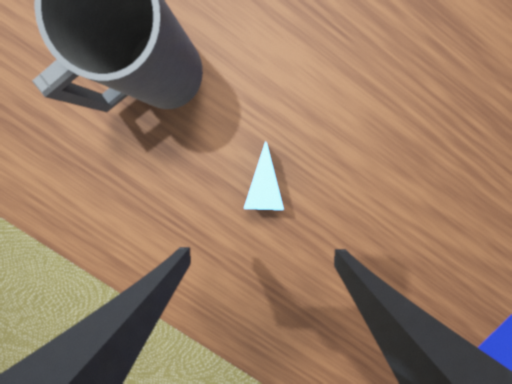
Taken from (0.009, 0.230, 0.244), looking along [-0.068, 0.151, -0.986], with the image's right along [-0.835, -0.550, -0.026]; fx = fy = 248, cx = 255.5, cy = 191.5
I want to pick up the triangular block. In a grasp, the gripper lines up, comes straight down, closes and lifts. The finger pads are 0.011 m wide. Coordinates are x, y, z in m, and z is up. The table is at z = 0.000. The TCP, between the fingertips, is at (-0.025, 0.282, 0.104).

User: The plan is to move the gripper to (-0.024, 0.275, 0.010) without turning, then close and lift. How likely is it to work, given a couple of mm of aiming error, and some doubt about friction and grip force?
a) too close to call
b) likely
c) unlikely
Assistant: a

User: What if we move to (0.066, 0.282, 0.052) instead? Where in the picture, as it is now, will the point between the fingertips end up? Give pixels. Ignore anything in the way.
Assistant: (165, 167)

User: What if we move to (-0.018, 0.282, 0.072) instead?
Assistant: (254, 232)

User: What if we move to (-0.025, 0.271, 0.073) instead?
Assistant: (270, 226)

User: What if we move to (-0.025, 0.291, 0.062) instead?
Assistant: (255, 242)

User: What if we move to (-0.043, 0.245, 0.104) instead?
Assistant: (323, 223)

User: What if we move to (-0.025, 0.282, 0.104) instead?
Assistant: (261, 256)

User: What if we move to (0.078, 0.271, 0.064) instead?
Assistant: (152, 146)

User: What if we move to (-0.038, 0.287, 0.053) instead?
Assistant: (271, 243)
